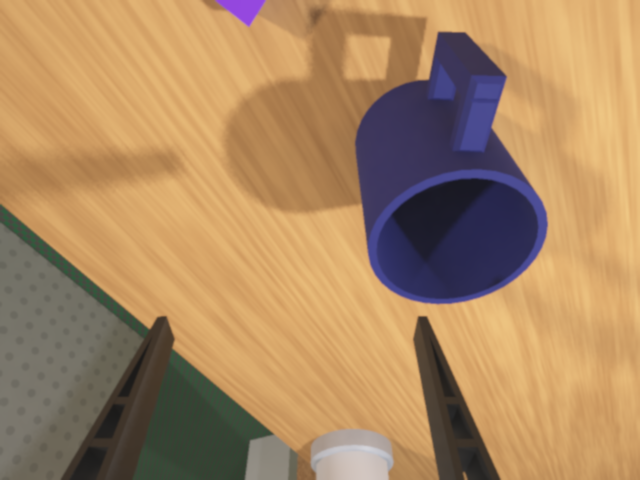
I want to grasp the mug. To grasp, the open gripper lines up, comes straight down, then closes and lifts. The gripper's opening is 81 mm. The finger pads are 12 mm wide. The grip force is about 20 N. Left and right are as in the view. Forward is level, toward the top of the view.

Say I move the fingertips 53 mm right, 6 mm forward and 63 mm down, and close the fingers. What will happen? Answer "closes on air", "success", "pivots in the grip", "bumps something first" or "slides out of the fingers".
bumps something first

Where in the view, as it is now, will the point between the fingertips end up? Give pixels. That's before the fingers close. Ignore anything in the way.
[421, 204]

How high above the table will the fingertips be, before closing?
66 mm

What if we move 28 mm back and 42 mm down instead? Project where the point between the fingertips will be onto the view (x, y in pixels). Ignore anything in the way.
[300, 291]

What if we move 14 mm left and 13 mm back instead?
[254, 351]
